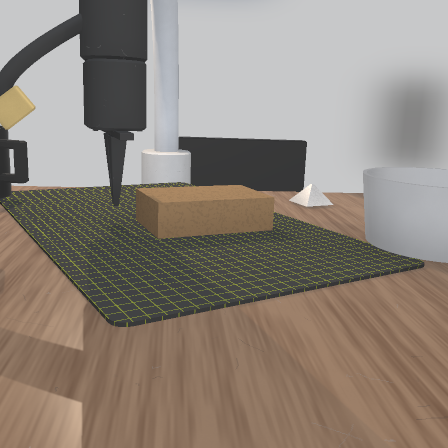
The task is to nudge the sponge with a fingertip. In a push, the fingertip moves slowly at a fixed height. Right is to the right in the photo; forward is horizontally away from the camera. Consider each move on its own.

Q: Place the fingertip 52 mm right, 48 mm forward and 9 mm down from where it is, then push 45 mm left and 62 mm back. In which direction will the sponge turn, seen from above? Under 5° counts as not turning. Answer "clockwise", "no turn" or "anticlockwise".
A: anticlockwise

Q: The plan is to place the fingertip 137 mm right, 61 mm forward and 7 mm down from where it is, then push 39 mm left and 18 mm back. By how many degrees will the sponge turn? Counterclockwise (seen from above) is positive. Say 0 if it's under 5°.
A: 10

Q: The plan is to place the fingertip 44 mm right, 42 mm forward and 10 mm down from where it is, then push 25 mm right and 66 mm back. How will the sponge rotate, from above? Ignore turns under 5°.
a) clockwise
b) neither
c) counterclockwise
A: c

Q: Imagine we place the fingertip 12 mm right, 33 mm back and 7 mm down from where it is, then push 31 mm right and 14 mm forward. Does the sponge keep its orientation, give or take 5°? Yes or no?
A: Yes
